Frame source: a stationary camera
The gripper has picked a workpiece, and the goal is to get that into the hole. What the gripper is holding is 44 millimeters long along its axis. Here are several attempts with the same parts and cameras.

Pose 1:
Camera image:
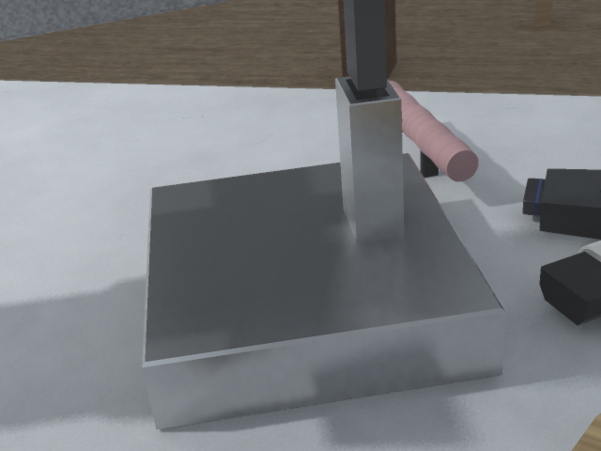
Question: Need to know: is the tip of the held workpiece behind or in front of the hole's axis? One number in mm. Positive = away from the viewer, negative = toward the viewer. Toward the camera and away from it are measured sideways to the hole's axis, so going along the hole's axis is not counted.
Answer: 0.0
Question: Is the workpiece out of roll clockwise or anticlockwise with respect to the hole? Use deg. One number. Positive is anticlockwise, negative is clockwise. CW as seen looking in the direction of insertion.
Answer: 0
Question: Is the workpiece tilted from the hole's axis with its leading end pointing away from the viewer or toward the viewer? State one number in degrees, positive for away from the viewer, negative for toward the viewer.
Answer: 0

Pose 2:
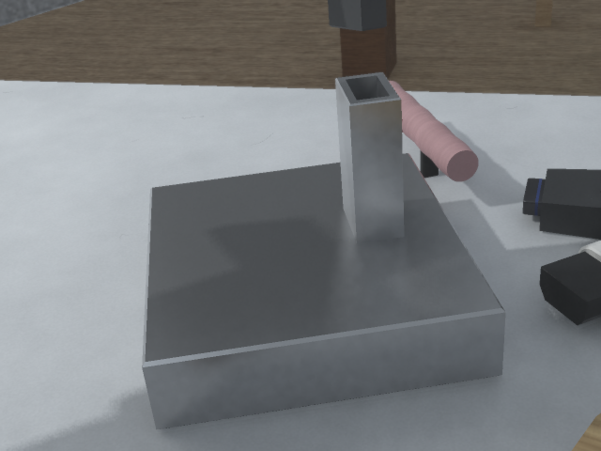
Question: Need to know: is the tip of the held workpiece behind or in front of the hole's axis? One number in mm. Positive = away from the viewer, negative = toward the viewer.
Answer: -0.1
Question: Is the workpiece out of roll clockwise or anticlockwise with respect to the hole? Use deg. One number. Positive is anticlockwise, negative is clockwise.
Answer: 24
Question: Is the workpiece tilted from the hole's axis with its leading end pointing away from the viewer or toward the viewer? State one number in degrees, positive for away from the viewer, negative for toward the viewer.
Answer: -9

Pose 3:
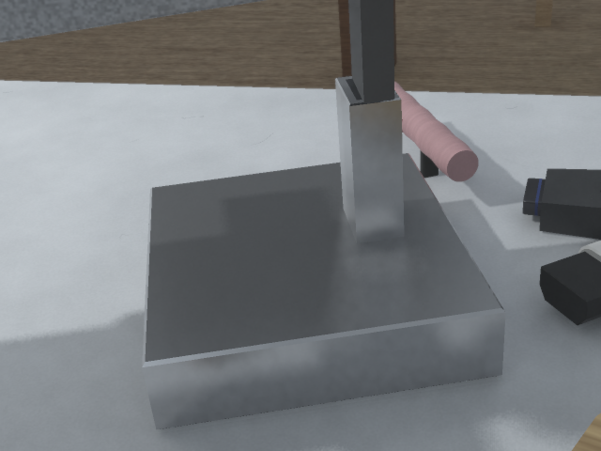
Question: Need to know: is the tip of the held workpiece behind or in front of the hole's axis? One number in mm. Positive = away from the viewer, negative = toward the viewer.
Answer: -12.0
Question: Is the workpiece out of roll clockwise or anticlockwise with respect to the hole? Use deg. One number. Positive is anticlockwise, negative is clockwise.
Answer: 0
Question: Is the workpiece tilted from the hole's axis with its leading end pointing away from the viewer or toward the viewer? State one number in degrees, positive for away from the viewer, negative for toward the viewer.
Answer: 5

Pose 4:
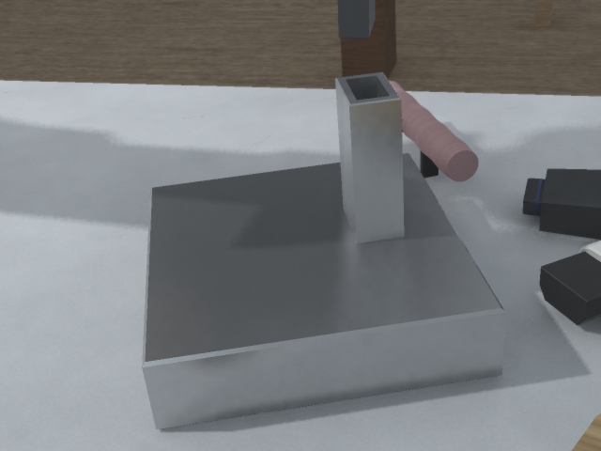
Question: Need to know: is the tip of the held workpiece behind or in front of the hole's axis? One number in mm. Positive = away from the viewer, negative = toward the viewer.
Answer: -1.0
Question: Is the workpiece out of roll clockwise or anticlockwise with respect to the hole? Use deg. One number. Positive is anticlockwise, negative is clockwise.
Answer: -18
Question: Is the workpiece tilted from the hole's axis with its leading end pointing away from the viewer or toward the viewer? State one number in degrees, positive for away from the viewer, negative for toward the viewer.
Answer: 1
